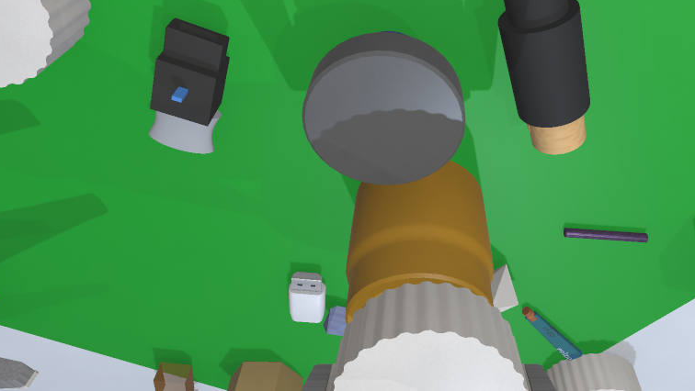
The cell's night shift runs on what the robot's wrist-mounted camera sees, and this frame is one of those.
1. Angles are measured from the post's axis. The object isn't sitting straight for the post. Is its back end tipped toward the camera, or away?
Toward
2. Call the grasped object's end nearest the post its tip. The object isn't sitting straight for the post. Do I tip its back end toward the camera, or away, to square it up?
Away
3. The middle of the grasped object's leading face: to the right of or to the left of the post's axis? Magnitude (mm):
2.5 mm right
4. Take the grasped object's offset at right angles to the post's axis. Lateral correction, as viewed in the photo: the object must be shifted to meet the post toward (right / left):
Left
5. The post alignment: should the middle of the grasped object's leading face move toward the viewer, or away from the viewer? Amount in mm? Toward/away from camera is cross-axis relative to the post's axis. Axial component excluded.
3.8 mm away
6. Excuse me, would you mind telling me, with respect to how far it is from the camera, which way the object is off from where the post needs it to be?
Too near the camera
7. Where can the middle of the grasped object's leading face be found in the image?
(427, 356)
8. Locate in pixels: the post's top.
(419, 322)
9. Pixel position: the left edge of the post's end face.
(348, 323)
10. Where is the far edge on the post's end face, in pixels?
(420, 360)
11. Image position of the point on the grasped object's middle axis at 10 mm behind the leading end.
(428, 381)
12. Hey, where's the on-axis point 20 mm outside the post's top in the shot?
(420, 380)
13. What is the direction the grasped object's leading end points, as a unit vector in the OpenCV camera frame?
[0.00, -0.34, 0.94]
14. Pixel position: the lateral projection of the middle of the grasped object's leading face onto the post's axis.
(420, 362)
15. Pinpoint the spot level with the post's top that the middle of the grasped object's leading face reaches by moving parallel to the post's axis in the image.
(427, 316)
